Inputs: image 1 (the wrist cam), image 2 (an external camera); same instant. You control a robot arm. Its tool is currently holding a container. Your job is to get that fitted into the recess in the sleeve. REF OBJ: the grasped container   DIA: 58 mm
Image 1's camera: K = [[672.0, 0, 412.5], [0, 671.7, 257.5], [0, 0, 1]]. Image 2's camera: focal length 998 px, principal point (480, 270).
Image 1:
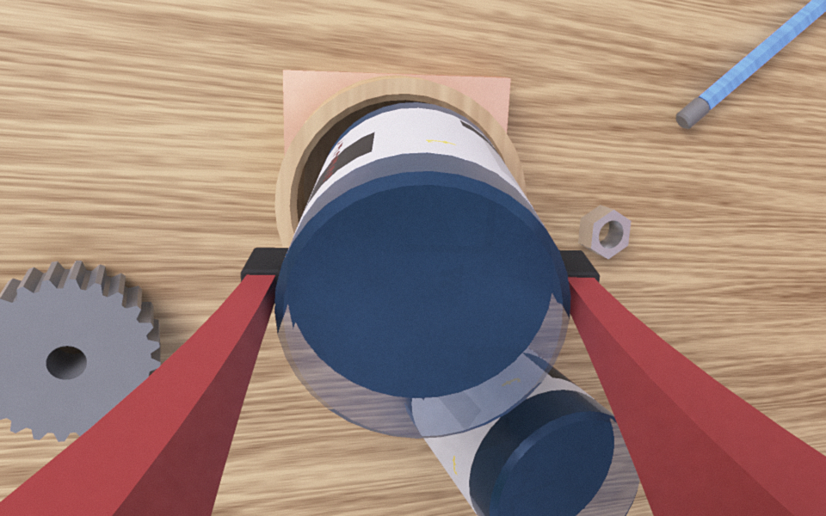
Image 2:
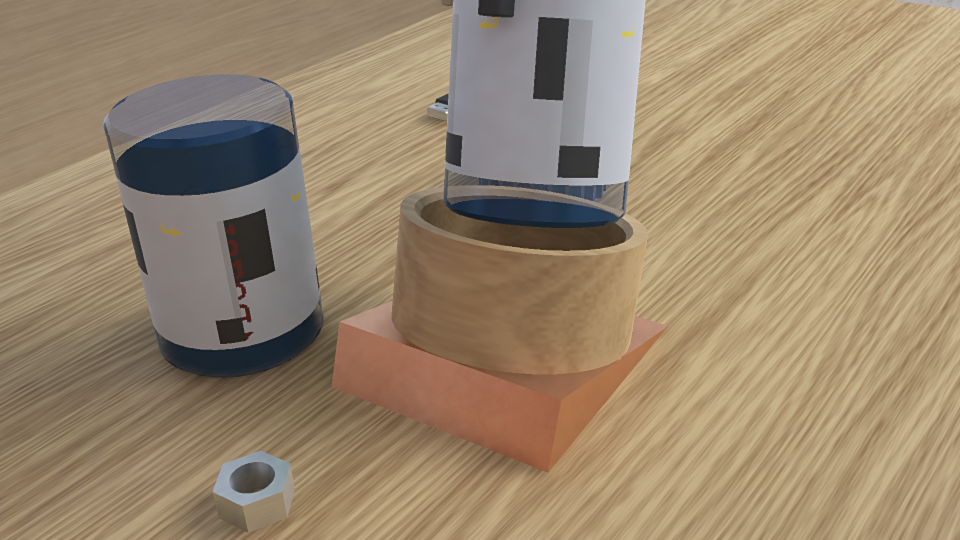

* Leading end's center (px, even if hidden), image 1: (413, 195)
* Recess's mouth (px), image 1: (402, 208)
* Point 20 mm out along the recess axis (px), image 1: (407, 222)
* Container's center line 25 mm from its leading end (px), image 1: (415, 220)
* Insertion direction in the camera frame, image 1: [-0.09, -0.28, 0.96]
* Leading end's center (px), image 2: (533, 212)
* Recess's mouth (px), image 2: (523, 216)
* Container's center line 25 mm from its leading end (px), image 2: (539, 133)
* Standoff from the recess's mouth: 0.003 m
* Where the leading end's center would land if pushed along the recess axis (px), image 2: (532, 221)
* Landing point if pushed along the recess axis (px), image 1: (412, 193)
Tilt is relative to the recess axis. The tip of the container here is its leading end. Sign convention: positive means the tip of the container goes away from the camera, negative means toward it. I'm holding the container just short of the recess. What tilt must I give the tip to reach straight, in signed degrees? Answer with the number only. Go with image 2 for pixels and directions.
5
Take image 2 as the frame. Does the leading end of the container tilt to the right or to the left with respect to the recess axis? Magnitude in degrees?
3 deg right
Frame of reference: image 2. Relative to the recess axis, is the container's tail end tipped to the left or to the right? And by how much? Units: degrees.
3 deg left
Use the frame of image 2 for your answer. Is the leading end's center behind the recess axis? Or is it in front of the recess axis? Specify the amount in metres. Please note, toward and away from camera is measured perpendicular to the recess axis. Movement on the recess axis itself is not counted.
0.005 m in front
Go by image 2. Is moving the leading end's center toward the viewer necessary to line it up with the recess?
No
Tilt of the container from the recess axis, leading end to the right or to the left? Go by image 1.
Right
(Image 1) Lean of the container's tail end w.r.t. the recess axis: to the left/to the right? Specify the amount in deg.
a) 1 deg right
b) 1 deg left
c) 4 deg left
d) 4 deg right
c
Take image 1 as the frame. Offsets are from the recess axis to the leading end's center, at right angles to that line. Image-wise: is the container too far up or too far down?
Too far up
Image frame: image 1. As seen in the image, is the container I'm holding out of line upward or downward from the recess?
upward
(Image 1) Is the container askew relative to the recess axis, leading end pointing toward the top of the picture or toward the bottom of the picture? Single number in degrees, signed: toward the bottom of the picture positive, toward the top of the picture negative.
-5
